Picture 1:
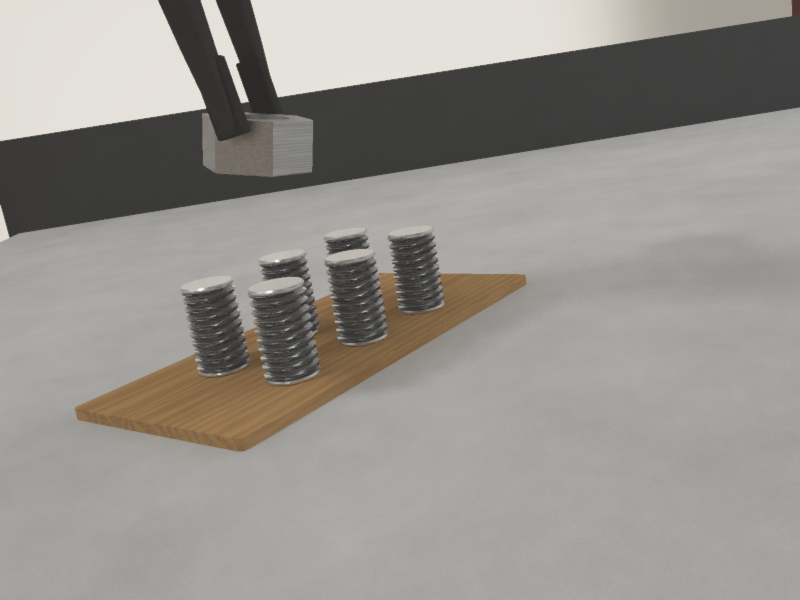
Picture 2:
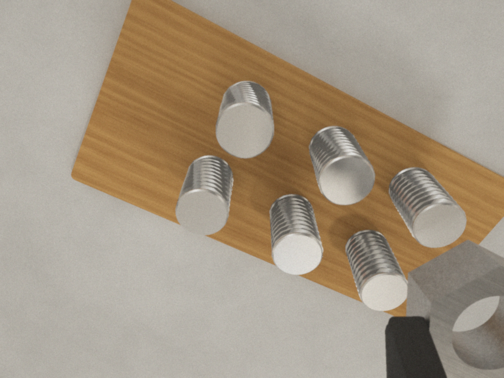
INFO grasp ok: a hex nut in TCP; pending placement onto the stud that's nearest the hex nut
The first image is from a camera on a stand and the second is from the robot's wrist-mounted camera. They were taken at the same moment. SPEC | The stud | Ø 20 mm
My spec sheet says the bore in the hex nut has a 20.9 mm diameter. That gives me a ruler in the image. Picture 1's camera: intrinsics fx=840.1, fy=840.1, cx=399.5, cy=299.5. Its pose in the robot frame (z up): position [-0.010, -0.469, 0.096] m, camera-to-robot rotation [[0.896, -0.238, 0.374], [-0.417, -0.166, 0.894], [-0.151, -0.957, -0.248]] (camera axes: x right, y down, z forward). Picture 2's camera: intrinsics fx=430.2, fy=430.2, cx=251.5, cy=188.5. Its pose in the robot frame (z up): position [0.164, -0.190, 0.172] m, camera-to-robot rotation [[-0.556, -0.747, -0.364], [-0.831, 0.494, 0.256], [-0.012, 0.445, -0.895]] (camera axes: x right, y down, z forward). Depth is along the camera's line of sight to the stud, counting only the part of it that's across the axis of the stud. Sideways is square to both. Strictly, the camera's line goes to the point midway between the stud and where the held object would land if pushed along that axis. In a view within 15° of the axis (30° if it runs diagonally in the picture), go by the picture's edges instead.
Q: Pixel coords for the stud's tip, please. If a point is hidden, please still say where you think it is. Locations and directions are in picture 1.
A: (275, 284)
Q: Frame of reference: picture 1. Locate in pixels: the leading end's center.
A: (257, 169)
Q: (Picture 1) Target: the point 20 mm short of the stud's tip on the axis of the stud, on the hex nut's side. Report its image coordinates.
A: (264, 225)
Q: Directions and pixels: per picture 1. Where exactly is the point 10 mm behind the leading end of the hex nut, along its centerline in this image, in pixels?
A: (257, 138)
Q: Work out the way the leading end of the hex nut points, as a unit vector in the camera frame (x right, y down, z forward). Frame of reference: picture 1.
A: [-0.05, 0.96, 0.28]
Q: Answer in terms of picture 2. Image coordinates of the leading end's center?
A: (462, 299)
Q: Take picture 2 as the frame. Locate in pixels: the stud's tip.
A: (439, 226)
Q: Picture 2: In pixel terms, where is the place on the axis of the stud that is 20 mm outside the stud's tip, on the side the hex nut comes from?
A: (463, 259)
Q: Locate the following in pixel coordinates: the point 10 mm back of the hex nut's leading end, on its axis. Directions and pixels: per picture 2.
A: (480, 318)
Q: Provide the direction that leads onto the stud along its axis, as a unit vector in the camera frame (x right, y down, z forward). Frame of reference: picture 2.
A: [0.01, -0.45, 0.90]
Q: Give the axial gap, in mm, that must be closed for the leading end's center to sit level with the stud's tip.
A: 37.9 mm
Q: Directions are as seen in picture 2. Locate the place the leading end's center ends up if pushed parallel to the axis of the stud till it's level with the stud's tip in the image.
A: (418, 229)
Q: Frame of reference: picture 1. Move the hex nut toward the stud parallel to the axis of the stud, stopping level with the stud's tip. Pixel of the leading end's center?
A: (278, 279)
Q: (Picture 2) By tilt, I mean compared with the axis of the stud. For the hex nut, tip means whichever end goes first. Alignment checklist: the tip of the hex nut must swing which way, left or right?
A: right
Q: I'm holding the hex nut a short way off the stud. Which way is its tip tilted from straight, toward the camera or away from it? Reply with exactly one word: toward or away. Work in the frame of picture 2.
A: away
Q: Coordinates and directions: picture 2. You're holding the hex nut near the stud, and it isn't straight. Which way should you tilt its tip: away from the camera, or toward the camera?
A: toward
